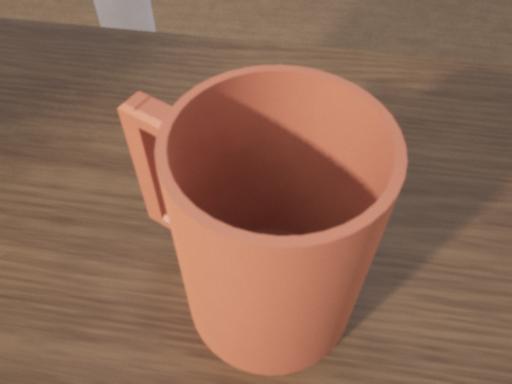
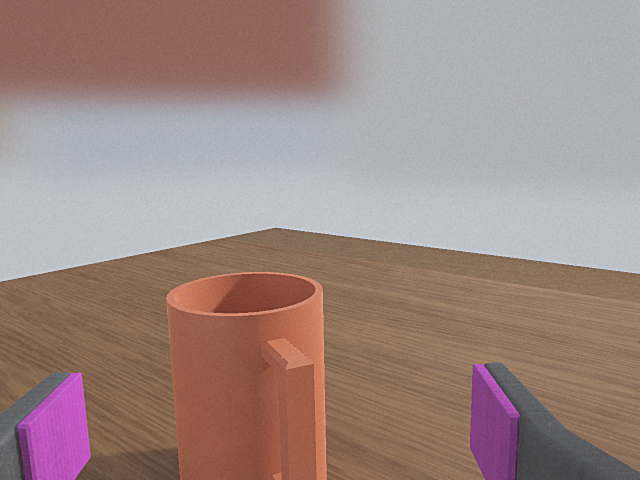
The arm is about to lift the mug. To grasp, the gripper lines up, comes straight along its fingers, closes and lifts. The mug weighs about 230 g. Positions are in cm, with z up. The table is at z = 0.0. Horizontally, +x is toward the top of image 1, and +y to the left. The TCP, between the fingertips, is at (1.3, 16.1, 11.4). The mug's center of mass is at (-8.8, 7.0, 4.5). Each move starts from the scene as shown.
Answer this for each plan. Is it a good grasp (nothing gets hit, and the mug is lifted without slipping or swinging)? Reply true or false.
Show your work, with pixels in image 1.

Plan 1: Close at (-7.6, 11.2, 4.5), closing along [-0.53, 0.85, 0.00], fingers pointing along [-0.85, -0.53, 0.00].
Open fingertips: (54, 260) and (249, 169)
Their height above the table: 4.5 cm
Way in: clear.
The fingers overlap it by 2.3 cm from their tips.
Width at the pads: 1.4 cm
Once gripped, the pads press on it head-on.
Weight: about 230 g
Center of mass: (260, 235)
The pads can hold that.
Answer: true

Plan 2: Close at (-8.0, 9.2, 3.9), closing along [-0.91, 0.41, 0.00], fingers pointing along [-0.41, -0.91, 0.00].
Open fingertips: (152, 317) and (252, 157)
Their height above the table: 3.9 cm
Way in: clear.
The fingers overlap it by 3.6 cm from their tips.
Width at the pads: 4.4 cm
Once gripped, the pads press on it head-on.
Weight: about 230 g
Center of mass: (260, 235)
The pads can hold that.
Answer: true

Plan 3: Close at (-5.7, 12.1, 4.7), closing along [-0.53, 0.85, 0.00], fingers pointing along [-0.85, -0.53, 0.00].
Open fingertips: (44, 217) and (232, 136)
Their height above the table: 4.7 cm
Way in: clear.
The fingers overlap it by 0.3 cm from their tips.
They only catch its edge, so the first finger pushes it aside.
Answer: false

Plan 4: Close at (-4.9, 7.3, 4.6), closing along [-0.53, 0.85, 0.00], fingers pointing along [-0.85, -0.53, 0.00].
Open fingertips: (164, 203) and (331, 126)
Their height above the table: 4.6 cm
Way in: a finger hits the mug at (141, 161).
Answer: false

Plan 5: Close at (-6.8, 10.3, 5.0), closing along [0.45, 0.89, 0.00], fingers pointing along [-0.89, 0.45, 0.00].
Open fingertips: (98, 155) and (278, 230)
Their height above the table: 5.0 cm
Way in: a finger hits the mug at (314, 157).
Answer: false
